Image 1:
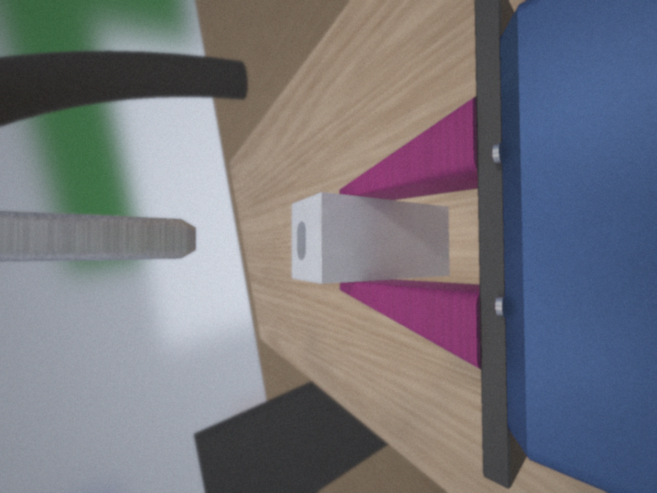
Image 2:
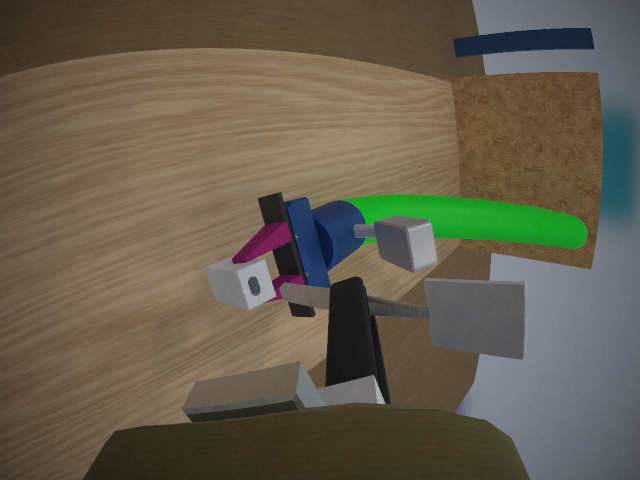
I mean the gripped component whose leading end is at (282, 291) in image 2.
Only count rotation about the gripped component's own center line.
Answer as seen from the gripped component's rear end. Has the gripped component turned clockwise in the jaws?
Yes
